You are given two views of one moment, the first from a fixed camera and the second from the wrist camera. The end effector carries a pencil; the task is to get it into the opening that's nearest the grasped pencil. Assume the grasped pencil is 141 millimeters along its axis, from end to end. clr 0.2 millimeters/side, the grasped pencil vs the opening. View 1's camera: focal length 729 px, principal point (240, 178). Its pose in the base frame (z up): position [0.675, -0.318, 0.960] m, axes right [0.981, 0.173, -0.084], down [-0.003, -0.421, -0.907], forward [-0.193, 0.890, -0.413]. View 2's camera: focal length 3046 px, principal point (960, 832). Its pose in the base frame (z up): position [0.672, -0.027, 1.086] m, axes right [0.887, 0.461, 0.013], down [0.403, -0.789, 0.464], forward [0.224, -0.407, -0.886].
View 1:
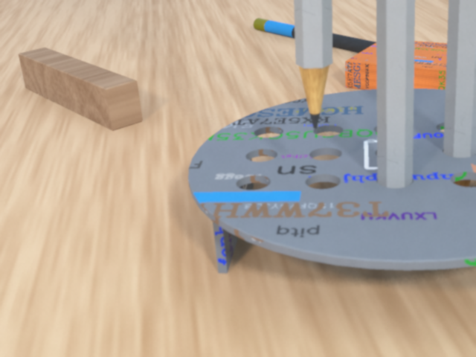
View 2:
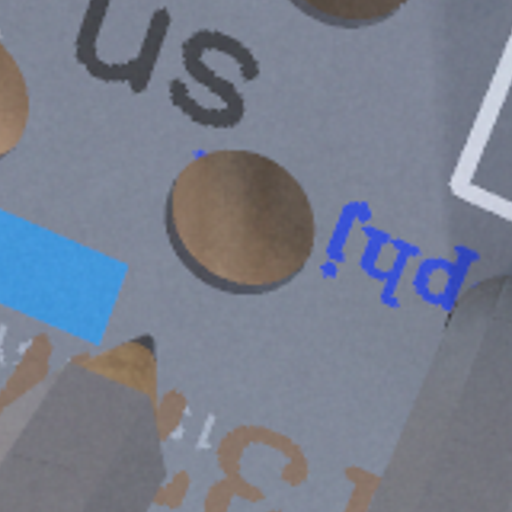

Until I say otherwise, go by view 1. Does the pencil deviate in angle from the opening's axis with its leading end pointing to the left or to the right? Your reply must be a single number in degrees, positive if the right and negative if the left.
-1

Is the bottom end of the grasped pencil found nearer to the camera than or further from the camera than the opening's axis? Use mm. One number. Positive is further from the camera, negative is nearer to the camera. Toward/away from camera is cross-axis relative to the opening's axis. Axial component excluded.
-4

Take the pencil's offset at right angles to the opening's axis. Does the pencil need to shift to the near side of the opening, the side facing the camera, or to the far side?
far
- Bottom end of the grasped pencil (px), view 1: (315, 127)
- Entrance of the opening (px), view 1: (323, 181)
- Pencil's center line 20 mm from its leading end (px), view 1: (314, 63)
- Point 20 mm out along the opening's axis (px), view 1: (320, 122)
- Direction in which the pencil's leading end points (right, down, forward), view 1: [0.06, 0.91, 0.41]
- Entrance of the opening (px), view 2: (239, 223)
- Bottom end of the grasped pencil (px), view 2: (147, 341)
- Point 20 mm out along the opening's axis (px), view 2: (183, 306)
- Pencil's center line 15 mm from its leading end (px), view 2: (101, 415)
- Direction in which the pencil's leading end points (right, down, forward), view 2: [-0.04, -0.46, 0.88]
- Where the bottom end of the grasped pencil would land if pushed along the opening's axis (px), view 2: (205, 258)
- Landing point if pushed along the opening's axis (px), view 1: (317, 186)
